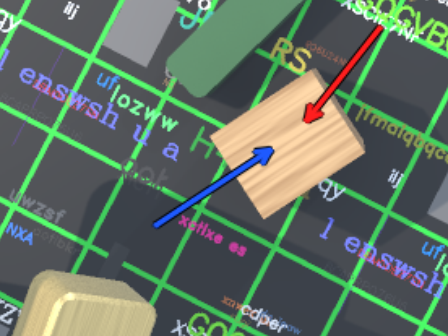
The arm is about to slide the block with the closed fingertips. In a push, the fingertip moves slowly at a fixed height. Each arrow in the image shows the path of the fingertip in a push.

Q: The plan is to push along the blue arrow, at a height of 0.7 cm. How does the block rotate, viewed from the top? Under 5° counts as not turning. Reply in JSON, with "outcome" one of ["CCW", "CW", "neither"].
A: {"outcome": "neither"}
